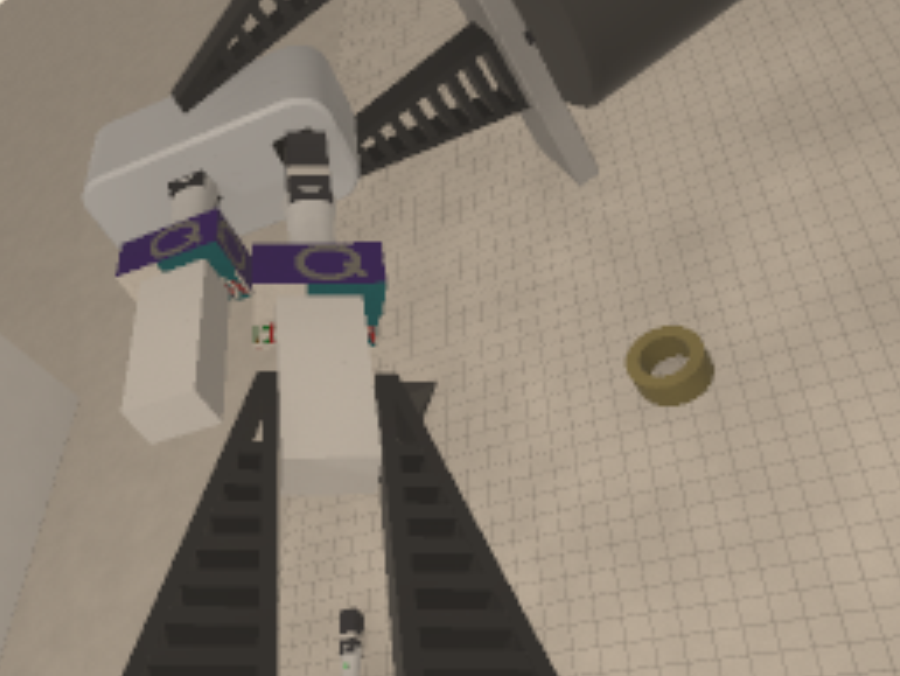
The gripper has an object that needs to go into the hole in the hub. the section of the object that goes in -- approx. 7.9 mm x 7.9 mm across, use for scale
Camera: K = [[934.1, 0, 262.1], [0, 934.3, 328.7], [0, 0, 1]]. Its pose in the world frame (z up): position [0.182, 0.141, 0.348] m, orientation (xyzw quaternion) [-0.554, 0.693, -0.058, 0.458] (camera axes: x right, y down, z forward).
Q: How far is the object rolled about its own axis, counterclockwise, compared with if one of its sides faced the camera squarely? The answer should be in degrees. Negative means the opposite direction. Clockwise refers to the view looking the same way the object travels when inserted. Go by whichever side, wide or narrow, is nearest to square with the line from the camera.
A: -5
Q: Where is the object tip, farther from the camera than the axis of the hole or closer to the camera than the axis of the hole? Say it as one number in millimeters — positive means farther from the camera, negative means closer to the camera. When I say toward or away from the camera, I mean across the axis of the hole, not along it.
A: -2.5
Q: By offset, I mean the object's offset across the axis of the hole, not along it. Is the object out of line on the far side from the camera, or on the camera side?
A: On the camera side, 2.5 mm.
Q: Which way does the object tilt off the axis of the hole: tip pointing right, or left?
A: Left
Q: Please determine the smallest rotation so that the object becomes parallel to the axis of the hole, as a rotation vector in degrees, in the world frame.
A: [0, 2, -1]
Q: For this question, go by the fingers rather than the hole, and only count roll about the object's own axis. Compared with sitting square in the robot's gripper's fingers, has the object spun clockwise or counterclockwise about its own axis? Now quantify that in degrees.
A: 0°
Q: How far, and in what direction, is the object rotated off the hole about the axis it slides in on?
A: 26 degrees clockwise
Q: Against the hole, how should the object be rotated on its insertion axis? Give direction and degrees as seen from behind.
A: Anticlockwise 26°
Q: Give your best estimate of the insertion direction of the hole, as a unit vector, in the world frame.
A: [1.00, 0.00, 0.03]
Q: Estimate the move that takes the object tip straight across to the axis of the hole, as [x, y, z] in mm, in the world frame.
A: [0.0, 2.1, -1.6]
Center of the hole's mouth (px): [300, 151]
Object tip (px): [304, 146]
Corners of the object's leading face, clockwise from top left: [285, 130], [325, 129], [323, 162], [284, 162]
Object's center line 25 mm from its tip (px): [311, 231]
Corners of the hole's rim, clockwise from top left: [270, 142], [311, 126], [329, 159], [289, 175]
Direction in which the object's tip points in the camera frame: [-0.02, -0.74, 0.67]
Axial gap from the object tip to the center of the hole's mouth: 1.8 mm
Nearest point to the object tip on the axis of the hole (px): [300, 156]
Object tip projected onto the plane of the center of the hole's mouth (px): [304, 140]
